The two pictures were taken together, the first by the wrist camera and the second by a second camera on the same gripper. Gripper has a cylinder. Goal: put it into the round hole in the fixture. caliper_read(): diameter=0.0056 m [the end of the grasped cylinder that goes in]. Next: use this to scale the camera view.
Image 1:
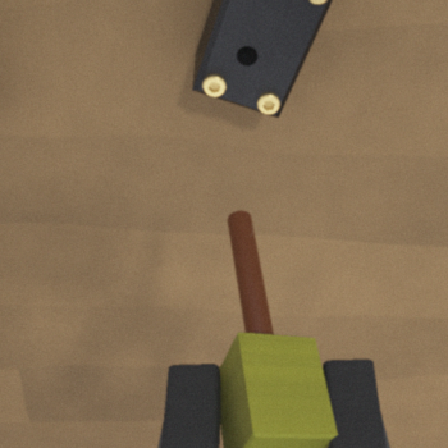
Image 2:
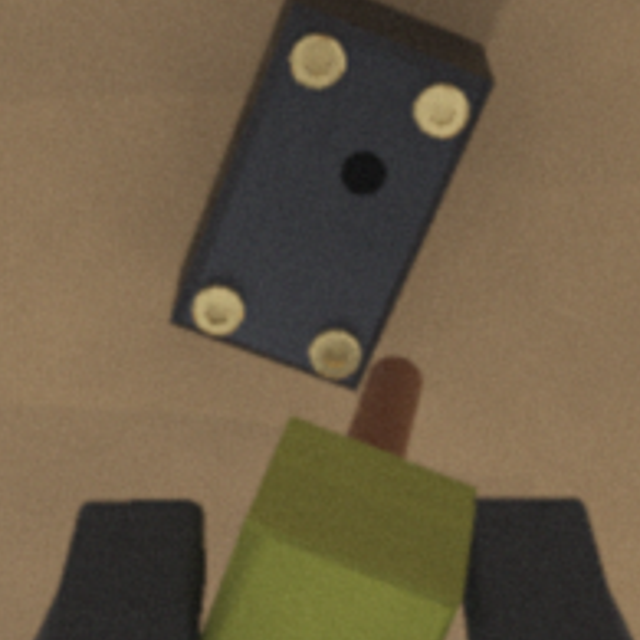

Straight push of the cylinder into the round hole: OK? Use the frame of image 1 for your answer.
Not yet. Tilt the cylinder's rear end 8 degrees to the left and 4 degrees toward the viewer, pivoting on its tip. Move the cylinder 2 mm to the right. Then guide it straight in.
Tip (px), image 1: (239, 219)
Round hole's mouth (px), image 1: (247, 56)
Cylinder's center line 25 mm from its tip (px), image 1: (254, 307)
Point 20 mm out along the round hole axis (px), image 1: (247, 93)
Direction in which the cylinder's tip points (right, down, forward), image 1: [-0.16, -0.79, 0.59]
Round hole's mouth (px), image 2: (363, 173)
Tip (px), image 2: (394, 382)
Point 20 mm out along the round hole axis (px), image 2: (366, 221)
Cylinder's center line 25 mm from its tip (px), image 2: (366, 477)
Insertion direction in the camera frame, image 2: [0.01, -0.44, 0.90]
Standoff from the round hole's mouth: 71 mm
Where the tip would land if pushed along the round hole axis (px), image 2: (376, 170)
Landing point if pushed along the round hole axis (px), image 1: (241, 57)
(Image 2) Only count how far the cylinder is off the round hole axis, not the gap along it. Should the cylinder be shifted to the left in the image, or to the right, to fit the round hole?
It should be shifted to the left.
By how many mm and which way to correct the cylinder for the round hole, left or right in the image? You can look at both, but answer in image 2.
2 mm left
